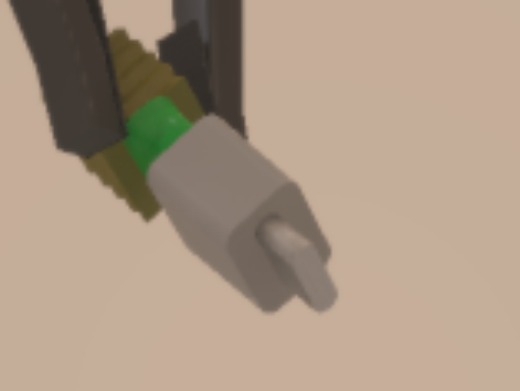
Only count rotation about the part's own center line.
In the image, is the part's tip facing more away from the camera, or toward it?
toward
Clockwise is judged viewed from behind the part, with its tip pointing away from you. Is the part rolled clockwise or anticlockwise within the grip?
anticlockwise
